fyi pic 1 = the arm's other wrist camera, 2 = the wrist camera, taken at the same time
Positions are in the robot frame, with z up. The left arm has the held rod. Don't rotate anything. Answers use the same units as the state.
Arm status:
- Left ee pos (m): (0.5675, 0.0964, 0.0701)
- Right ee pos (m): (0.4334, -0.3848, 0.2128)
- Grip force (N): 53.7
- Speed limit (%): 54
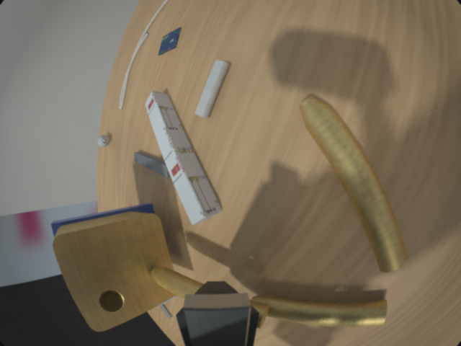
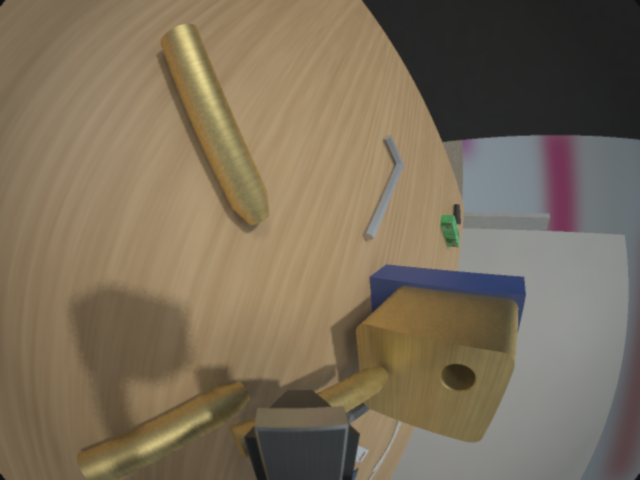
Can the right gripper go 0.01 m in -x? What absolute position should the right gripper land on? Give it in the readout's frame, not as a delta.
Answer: (0.4234, -0.3848, 0.2128)
